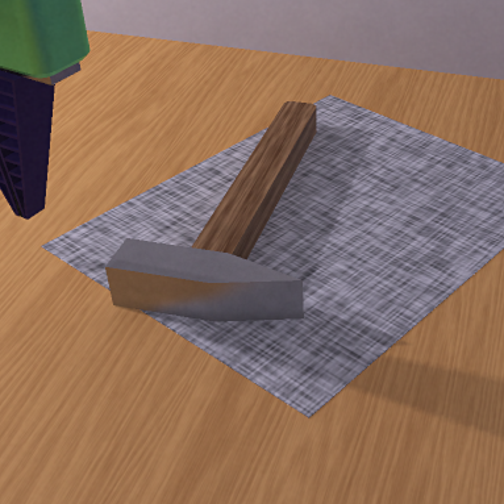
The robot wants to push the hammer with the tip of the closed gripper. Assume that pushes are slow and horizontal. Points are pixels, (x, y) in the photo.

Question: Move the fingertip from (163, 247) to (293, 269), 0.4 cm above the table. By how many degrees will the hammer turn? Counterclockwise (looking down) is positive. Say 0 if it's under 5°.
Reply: -58
